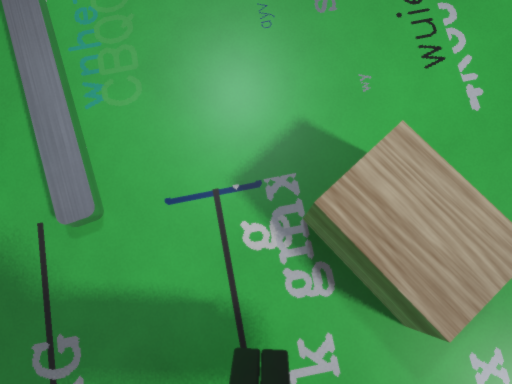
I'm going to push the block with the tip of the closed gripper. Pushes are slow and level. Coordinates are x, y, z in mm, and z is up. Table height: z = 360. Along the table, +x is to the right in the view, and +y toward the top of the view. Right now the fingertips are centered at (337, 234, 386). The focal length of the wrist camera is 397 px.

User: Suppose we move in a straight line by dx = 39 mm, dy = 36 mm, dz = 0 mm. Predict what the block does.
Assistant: It slides along with almost no turn.
